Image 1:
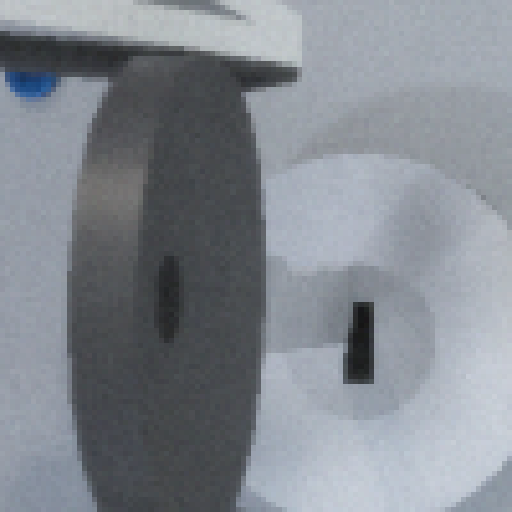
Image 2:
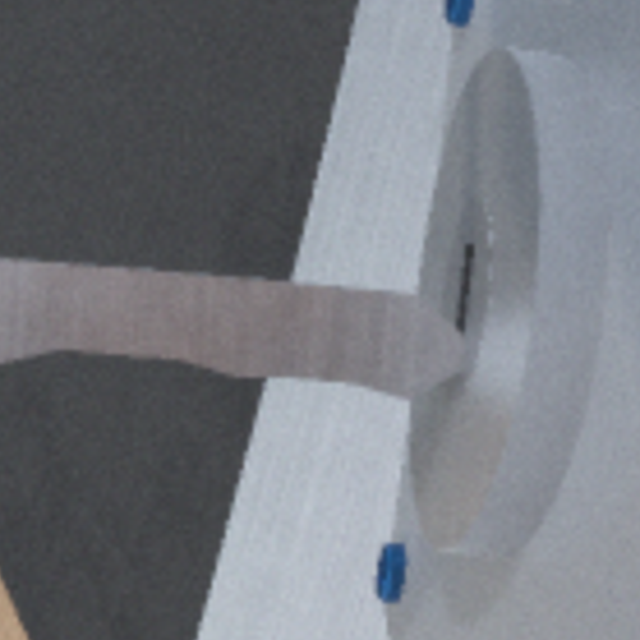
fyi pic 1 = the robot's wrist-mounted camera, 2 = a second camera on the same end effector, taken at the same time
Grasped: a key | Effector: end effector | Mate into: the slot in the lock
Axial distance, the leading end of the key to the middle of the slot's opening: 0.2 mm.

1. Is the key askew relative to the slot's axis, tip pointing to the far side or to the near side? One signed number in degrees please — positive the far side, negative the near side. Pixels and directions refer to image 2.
-1

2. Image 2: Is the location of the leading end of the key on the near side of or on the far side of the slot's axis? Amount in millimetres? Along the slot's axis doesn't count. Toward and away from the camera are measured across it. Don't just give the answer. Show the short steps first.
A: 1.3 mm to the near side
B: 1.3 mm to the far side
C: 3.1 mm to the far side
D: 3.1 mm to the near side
Tip at [460, 351], slot at [464, 298]
Gap along the axis ≈ 0.2 mm
Pushed straight in, it lands at [463, 351]
Its miss has a component of 5.2 px to the near side
Scale that way ≈ 3.91 px/mm
Offset = 5.2 / 3.91 = 1.3 mm
So: A
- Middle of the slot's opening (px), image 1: [358, 342]
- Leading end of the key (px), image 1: [340, 302]
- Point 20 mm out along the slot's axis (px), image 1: [303, 358]
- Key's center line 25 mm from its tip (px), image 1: [269, 301]
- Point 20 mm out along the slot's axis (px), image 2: [125, 257]
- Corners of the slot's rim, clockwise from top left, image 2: [466, 243], [475, 243], [461, 354], [453, 351]
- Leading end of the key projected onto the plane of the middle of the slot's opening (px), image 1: [341, 302]

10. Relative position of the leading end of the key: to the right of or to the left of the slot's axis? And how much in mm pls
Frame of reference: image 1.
1.4 mm left
